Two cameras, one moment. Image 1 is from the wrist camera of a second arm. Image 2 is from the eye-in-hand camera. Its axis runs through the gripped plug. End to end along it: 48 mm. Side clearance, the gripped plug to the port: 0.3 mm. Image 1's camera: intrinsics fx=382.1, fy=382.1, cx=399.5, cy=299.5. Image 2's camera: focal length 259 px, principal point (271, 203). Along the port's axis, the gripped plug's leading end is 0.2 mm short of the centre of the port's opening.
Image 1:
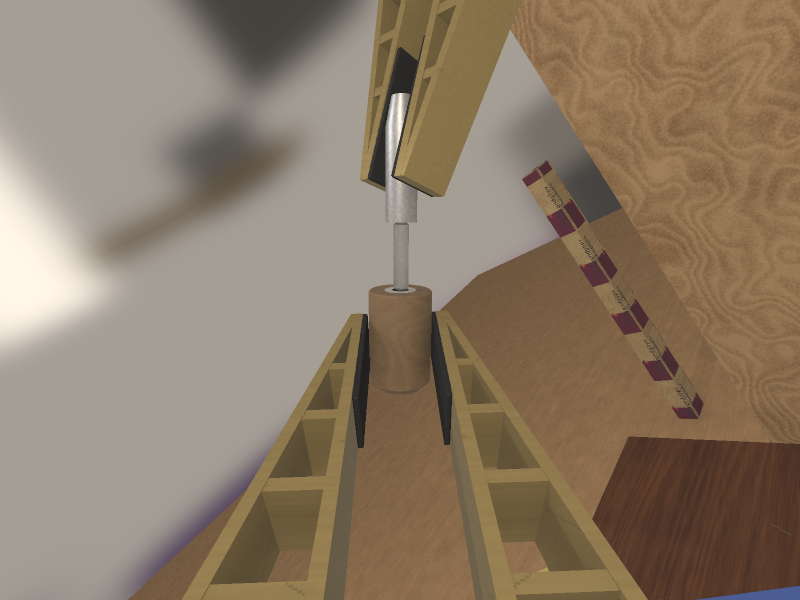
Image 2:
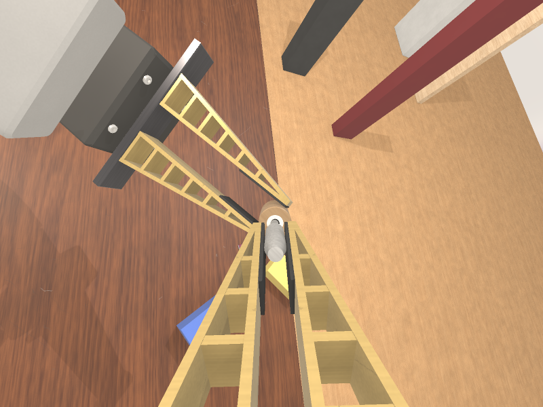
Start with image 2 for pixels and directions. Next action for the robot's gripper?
It's lined up and straight, so guide it straight in.
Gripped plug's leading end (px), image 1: (400, 289)
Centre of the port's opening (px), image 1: (400, 289)
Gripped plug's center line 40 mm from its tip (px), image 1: (401, 132)
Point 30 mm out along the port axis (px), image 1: (400, 175)
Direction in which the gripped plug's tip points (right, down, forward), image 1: [-0.01, 0.97, 0.22]
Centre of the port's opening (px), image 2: (275, 223)
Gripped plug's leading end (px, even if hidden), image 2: (274, 223)
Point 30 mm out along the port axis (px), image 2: (275, 239)
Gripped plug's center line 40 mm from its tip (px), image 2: (275, 247)
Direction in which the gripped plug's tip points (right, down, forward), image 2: [0.00, -0.14, 0.99]
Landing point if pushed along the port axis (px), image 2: (274, 223)
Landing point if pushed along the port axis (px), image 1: (400, 290)
